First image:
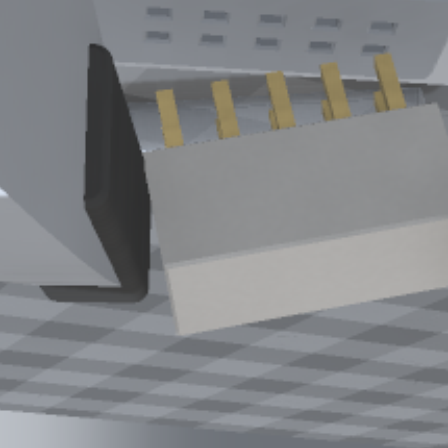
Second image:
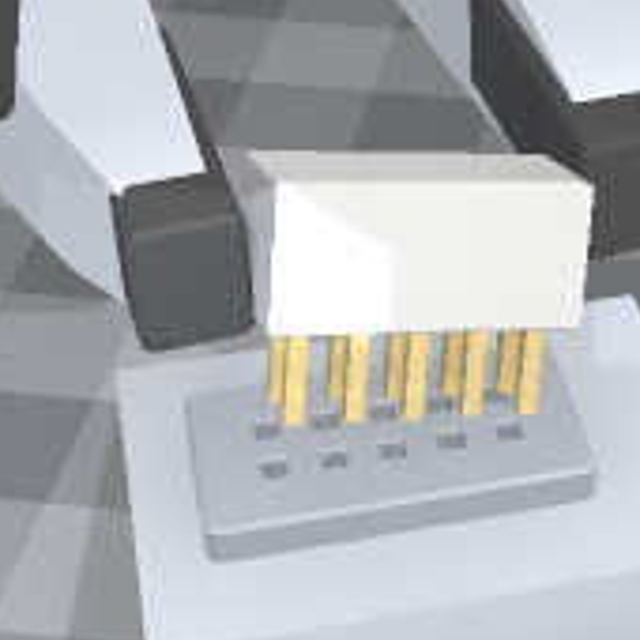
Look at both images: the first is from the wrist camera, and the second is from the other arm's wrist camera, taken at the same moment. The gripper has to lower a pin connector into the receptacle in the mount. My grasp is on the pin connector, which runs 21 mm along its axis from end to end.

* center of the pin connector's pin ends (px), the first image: (275, 95)
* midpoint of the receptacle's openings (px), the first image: (269, 32)
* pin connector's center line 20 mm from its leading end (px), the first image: (318, 270)
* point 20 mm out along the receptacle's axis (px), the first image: (266, 242)
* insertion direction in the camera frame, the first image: [0.00, -0.98, 0.18]
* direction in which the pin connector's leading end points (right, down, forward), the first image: [-0.22, -0.86, 0.47]
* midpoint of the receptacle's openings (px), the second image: (387, 429)
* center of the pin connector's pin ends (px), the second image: (401, 405)
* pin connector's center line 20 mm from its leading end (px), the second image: (419, 176)
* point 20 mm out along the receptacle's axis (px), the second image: (377, 244)
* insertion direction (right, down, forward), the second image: [-0.03, 0.80, 0.60]
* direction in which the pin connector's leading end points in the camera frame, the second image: [-0.10, 0.96, 0.26]
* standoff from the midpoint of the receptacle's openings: 0.0049 m
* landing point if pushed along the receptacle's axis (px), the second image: (403, 448)
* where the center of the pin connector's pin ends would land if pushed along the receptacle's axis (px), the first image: (276, 46)
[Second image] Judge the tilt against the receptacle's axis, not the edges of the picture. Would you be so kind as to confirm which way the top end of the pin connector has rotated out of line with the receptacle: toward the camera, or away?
Away
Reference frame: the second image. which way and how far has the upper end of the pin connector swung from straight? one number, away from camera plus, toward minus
+21°
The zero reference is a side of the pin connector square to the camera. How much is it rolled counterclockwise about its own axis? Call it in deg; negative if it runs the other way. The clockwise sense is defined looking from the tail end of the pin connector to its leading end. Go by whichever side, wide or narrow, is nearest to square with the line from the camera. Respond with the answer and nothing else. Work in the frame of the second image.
19
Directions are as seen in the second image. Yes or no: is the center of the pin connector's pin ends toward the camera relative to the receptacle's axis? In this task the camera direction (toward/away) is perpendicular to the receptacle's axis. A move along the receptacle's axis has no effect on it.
yes
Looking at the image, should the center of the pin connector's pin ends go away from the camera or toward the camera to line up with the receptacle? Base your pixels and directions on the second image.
away
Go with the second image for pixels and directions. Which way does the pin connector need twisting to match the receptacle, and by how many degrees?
Clockwise, 6°
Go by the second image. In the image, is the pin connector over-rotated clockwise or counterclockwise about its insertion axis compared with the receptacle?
counterclockwise
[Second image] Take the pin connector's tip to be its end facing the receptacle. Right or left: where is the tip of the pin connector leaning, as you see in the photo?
left
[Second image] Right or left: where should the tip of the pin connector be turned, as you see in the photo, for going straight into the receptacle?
right
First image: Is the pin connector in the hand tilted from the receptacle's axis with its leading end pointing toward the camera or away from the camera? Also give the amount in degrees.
away, 19 degrees
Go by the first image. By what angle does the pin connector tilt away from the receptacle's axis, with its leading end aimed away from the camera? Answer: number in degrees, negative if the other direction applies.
19
